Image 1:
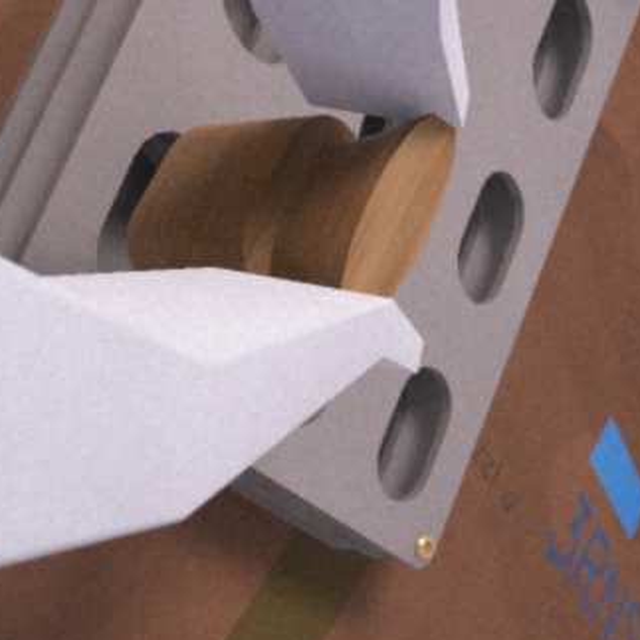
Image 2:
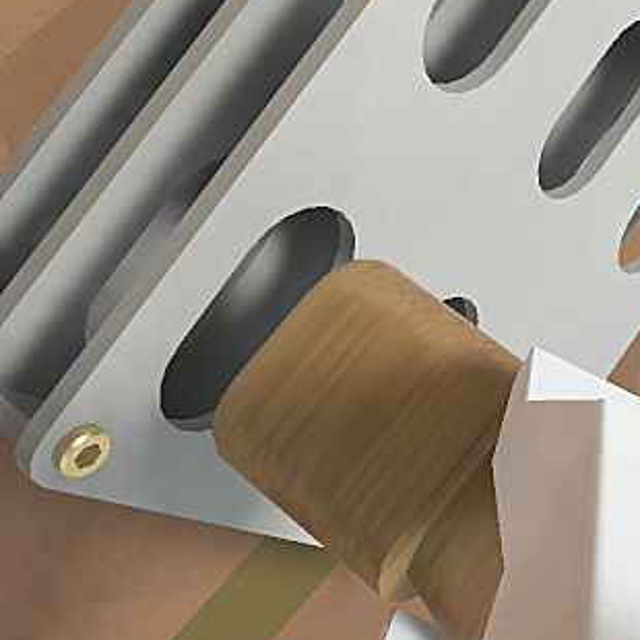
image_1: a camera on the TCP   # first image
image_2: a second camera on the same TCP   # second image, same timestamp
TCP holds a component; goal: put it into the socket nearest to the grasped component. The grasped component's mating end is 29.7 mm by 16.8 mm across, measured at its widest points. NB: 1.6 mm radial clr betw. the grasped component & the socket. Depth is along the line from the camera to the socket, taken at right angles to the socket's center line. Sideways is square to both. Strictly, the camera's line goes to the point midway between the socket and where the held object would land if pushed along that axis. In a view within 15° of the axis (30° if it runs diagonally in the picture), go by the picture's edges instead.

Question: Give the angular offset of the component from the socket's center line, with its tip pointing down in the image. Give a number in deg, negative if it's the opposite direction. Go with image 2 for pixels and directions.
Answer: -2
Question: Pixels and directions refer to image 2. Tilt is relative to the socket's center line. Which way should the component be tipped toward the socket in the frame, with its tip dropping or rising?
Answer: dropping
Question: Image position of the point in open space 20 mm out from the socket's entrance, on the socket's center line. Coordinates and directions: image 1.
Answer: [242, 227]
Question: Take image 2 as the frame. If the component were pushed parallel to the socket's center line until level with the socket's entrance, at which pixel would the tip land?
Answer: [245, 312]
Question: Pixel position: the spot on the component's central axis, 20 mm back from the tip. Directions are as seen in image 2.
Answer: [422, 450]
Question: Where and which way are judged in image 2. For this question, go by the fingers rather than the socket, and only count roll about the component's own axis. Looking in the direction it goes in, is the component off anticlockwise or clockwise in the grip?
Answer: clockwise
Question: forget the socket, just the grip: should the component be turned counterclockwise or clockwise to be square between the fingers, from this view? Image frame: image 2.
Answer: counterclockwise
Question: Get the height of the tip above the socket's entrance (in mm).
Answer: 10.4
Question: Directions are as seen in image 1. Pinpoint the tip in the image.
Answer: [188, 215]
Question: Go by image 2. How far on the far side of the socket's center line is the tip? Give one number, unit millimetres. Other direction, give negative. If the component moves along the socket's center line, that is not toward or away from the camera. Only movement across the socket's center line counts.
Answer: -3.4
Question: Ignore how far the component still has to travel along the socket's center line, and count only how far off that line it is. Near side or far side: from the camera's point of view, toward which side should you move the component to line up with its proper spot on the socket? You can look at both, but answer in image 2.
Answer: Far side
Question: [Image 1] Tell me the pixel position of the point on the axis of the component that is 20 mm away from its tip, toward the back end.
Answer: [271, 215]
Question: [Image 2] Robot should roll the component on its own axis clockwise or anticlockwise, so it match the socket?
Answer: anticlockwise
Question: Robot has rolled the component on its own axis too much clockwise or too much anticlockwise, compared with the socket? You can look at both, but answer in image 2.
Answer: clockwise
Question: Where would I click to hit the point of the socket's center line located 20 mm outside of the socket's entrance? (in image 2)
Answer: [375, 404]
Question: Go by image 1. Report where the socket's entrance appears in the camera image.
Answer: [164, 228]
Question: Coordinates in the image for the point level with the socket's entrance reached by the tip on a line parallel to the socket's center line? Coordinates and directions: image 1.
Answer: [148, 216]
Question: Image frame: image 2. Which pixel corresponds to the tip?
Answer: [304, 356]
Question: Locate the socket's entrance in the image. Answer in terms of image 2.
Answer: [261, 319]
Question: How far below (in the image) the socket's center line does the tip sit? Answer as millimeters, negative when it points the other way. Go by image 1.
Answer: -2.0
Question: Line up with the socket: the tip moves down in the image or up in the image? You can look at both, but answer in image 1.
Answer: down
